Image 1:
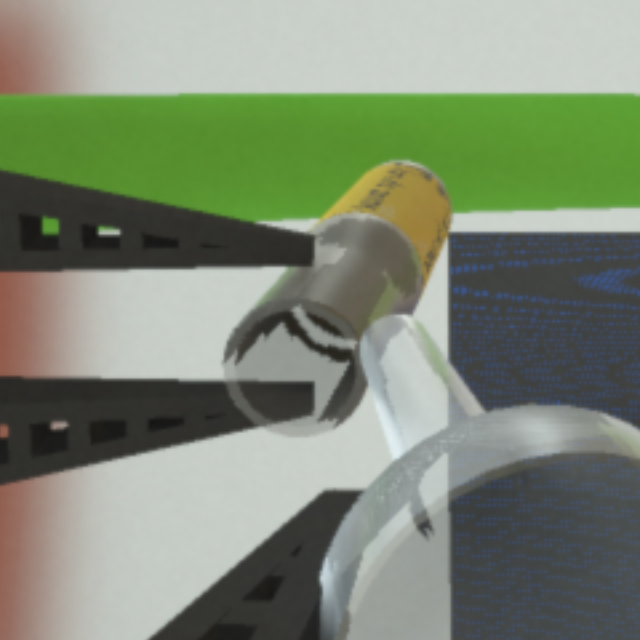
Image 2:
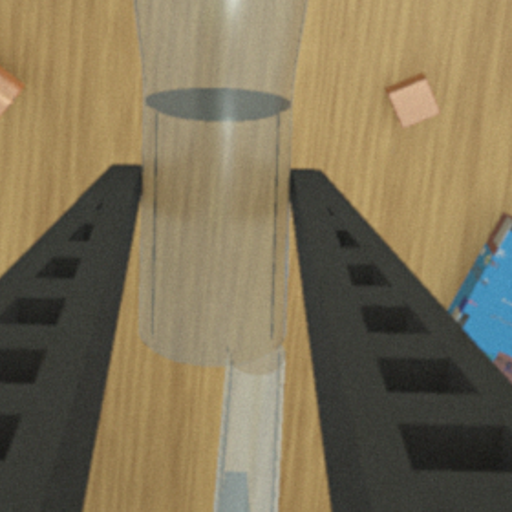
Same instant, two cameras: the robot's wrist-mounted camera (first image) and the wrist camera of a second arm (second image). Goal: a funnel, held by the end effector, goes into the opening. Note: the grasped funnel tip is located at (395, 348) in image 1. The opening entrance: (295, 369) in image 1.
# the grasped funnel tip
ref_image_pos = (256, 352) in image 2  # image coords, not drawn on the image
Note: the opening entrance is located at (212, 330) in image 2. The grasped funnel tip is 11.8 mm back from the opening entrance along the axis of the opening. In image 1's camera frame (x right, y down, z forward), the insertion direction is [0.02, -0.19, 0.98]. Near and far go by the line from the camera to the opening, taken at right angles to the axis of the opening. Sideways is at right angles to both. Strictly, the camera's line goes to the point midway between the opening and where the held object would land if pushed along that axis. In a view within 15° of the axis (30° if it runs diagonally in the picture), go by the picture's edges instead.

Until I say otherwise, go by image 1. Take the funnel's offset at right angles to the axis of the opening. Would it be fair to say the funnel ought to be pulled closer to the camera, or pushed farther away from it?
pushed
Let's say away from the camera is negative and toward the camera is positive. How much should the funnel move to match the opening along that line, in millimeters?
-14.4 mm
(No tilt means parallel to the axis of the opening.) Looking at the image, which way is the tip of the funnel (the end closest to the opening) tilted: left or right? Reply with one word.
left
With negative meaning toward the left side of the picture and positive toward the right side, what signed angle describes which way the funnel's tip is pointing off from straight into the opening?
-15°
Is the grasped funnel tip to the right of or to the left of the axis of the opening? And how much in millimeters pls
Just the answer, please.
right, 11.0 mm
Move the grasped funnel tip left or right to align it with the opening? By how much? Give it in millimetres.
left, 11.0 mm
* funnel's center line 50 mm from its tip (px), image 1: (473, 503)
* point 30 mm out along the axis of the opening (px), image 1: (244, 444)
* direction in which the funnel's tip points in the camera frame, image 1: [-0.27, -0.21, 0.94]
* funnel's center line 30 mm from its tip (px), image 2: (247, 481)
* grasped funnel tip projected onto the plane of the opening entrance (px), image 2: (258, 285)
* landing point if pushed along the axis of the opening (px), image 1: (405, 324)
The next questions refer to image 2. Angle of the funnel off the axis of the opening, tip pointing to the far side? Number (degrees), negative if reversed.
-17
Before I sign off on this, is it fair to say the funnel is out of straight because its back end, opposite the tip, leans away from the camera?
Yes
